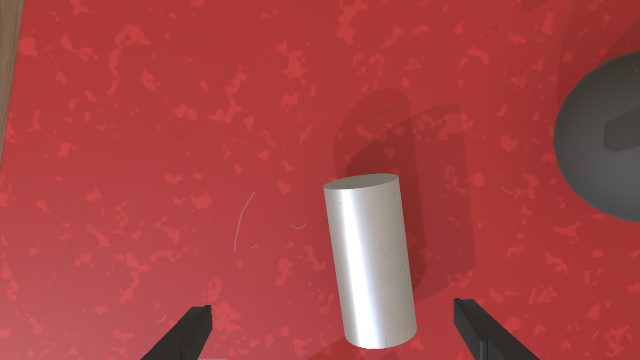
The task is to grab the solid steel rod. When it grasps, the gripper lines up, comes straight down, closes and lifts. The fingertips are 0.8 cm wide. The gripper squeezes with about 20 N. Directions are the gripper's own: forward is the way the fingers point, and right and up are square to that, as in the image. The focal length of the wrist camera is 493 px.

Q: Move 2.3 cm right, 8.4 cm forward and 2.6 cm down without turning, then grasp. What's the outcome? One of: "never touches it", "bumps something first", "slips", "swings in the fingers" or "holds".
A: holds

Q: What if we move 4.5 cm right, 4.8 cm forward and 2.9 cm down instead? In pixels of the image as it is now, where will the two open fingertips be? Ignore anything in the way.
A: (356, 329) and (535, 325)

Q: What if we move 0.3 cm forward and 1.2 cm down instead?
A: (217, 350) and (450, 344)

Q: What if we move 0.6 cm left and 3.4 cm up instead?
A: (184, 203) and (433, 195)

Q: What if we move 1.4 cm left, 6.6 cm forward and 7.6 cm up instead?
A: (202, 70) and (377, 64)

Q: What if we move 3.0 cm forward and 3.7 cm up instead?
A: (225, 177) and (431, 171)

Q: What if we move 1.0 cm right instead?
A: (245, 315) and (487, 309)
